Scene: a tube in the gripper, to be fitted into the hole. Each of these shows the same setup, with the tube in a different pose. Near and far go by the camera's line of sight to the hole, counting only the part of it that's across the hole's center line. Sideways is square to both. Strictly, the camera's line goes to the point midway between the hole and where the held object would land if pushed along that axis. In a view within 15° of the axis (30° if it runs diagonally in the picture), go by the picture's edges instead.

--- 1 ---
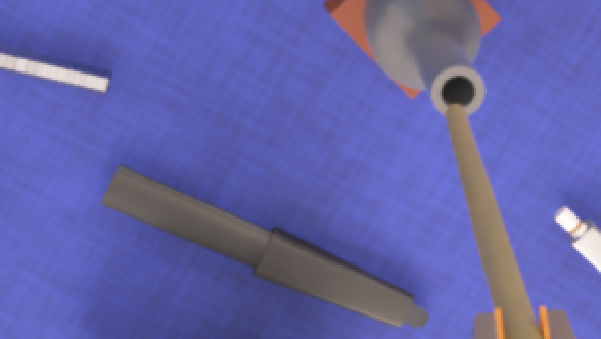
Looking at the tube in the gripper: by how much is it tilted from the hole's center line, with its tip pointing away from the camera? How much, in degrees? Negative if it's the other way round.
11.6

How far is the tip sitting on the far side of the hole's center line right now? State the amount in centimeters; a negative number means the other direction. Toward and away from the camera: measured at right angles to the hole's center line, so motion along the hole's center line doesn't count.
-0.27

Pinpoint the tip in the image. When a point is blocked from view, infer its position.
(455, 114)

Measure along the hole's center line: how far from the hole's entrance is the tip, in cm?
1.71 cm

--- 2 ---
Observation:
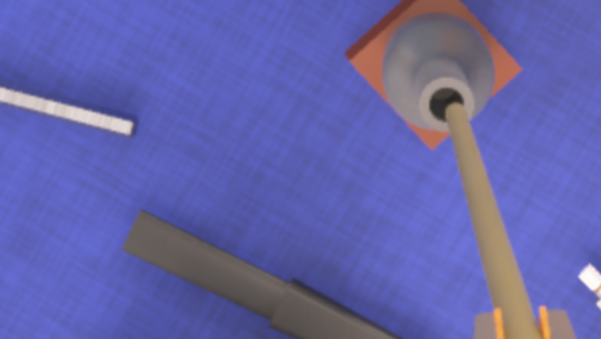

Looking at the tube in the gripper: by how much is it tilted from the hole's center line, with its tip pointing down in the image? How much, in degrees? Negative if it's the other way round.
-0.1

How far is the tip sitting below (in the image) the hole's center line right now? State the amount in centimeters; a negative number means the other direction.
-0.06

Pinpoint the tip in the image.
(455, 113)

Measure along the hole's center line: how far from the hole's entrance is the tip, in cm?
Can't tell exactly when looking along the axis: roughly 0.00 to 2.70 cm. A side view would settle it.

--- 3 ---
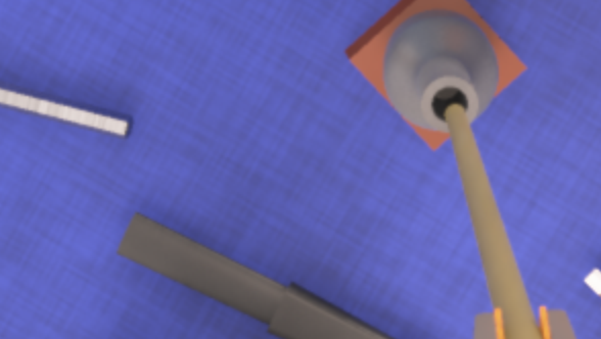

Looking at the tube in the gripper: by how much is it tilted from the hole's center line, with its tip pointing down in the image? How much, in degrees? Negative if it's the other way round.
0.1

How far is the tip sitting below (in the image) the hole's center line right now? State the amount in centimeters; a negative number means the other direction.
0.11

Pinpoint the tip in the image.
(455, 114)

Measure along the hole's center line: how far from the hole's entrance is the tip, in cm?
Can't tell exactly when looking along the axis: roughly 0.00 to 1.80 cm. A side view would settle it.

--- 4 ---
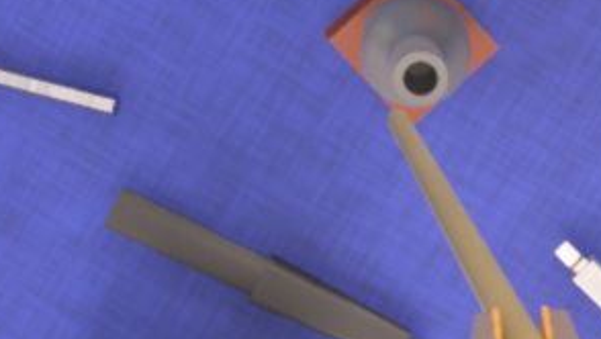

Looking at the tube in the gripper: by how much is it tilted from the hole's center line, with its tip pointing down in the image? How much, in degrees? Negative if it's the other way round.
0.3

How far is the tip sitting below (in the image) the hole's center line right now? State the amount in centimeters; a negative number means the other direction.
0.51

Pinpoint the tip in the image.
(397, 119)

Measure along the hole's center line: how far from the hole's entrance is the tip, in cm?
Can't tell exactly when looking along the axis: roughly 0.20 to 3.30 cm. A side view would settle it.

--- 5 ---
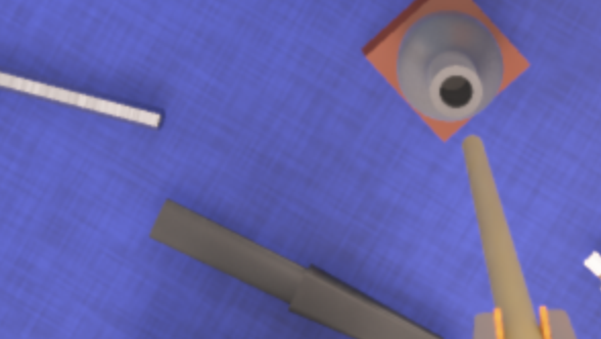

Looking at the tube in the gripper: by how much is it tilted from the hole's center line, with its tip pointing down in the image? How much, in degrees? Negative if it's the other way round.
1.4

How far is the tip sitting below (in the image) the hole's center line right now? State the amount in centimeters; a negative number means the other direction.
0.65

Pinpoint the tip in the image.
(472, 145)

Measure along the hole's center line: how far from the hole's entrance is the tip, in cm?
Can't tell exactly when looking along the axis: roughly 1.30 to 4.60 cm. A side view would settle it.

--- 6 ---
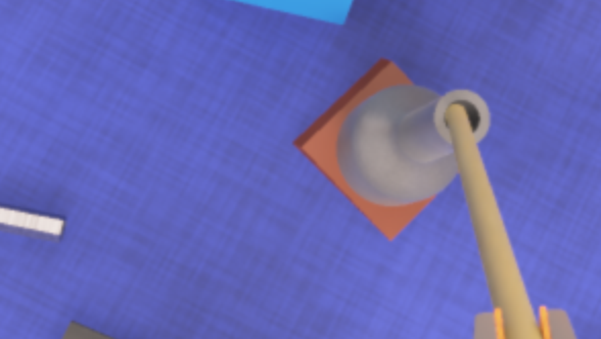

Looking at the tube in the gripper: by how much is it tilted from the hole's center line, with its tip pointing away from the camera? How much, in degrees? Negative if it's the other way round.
19.3

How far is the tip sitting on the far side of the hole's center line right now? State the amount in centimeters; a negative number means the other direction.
-0.13

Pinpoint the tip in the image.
(455, 114)

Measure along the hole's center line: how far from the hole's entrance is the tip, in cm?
0.09 cm

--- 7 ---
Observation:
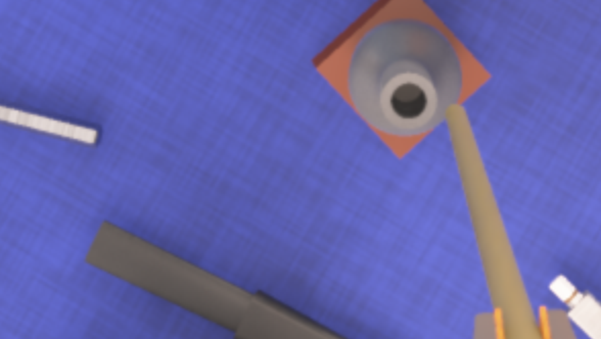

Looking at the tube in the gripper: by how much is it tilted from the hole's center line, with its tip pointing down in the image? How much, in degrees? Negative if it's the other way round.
-2.5

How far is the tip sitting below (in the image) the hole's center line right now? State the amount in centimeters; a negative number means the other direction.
0.15

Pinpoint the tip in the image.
(455, 114)

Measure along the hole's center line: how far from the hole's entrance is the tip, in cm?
Can't tell exactly when looking along the axis: roughly 0.00 to 2.30 cm. A side view would settle it.

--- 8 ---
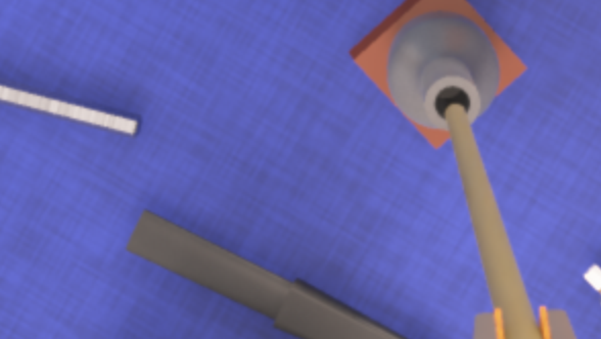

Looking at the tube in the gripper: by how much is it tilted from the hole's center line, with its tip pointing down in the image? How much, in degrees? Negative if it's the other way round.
0.0

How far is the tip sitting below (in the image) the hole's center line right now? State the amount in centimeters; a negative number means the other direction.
0.00

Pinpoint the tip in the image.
(455, 114)

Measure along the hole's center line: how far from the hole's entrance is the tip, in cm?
Can't tell exactly when looking along the axis: roughly 0.00 to 2.60 cm. A side view would settle it.
